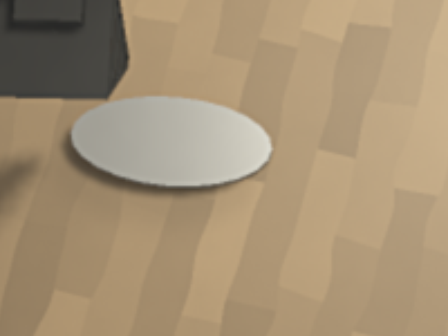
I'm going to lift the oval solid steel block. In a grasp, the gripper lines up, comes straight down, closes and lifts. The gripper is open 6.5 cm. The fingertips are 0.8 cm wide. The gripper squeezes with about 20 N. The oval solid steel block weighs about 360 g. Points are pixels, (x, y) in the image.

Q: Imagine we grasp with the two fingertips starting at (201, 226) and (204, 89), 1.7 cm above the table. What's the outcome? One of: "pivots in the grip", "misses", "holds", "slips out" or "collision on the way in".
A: misses
